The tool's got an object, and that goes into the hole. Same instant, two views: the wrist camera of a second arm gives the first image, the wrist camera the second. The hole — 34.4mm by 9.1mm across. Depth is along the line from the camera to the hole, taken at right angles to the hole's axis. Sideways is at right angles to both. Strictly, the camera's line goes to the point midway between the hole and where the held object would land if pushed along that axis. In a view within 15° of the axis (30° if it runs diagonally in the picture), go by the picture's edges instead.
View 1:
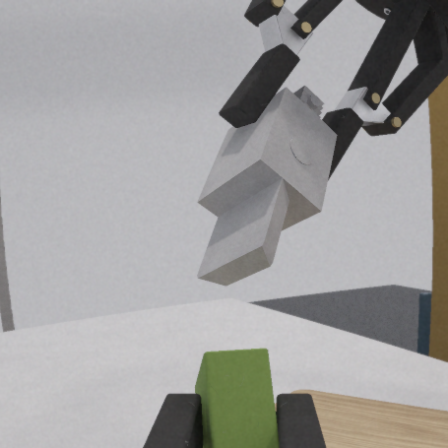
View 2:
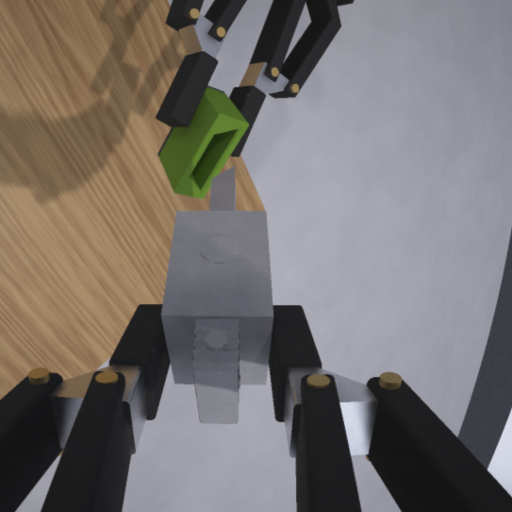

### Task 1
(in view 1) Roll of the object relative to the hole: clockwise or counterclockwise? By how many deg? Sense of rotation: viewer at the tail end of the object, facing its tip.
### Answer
31.2° counterclockwise
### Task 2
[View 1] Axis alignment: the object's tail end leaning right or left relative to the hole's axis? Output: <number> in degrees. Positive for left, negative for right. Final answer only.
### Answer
-19.5
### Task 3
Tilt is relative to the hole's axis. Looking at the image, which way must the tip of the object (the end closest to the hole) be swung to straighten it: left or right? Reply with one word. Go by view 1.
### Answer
right
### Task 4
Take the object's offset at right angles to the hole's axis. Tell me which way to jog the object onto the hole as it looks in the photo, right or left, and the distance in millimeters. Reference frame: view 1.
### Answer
Left, 6.2 millimeters
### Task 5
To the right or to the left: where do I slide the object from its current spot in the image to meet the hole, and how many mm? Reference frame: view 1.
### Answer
To the left, 6.2 mm
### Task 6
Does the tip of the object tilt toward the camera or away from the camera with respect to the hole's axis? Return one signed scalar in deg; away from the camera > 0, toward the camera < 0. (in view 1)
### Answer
-10.1
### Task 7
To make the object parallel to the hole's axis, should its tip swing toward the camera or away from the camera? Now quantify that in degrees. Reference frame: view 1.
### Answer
10.1° away
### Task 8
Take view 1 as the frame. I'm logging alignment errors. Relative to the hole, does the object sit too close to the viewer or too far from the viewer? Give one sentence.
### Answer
It sits too far from the viewer.
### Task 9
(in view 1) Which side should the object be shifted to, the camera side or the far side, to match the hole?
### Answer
The camera side, 0.7 mm.
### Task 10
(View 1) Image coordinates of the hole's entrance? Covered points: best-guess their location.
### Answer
[226, 369]
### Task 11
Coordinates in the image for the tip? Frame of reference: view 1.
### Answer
[237, 270]
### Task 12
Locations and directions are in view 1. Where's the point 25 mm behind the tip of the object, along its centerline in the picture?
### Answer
[255, 210]
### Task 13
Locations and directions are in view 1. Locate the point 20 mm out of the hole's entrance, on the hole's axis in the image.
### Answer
[220, 304]
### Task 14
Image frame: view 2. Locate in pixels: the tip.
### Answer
[224, 201]
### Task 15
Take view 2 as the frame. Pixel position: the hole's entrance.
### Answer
[210, 159]
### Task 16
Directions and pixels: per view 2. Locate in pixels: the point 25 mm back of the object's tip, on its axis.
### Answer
[222, 245]
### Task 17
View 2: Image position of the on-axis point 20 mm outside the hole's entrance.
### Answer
[226, 187]
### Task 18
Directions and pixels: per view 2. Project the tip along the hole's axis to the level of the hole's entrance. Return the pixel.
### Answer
[199, 155]
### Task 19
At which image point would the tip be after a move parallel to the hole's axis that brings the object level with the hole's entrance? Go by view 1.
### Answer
[247, 368]
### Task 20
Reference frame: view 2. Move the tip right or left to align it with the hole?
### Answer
right
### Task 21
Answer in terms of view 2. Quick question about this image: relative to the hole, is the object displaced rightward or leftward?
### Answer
It's displaced leftward.
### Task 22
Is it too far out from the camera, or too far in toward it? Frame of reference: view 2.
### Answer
Too far in toward the camera, 5.1 mm.
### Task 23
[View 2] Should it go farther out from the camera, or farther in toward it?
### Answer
Farther out from the camera, 5.1 mm.
